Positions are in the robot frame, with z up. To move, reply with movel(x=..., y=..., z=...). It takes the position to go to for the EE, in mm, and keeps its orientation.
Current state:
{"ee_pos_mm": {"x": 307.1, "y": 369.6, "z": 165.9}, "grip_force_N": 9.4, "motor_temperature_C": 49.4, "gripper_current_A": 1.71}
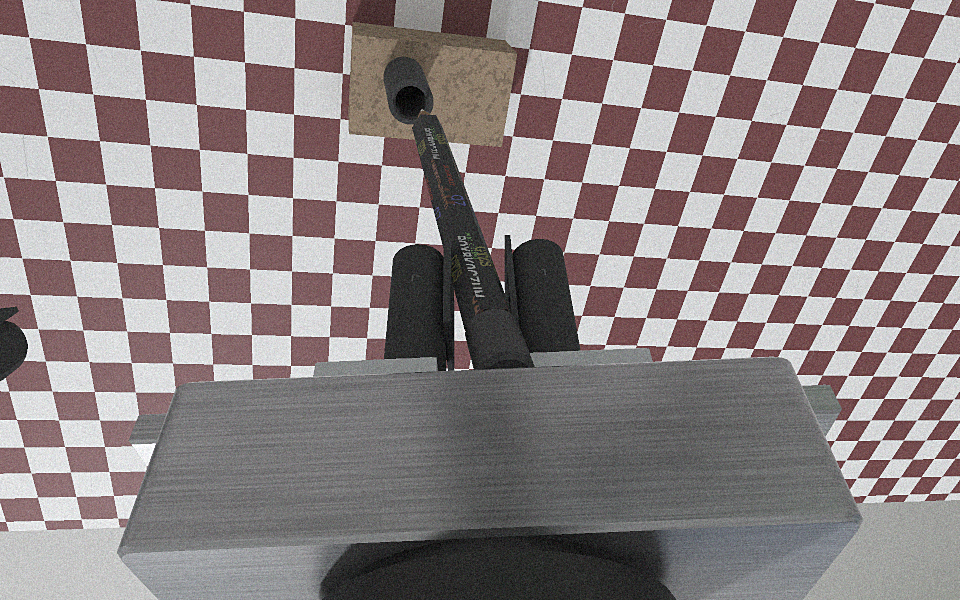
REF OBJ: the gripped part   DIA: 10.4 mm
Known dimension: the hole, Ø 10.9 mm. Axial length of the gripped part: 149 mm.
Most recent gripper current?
1.71 A
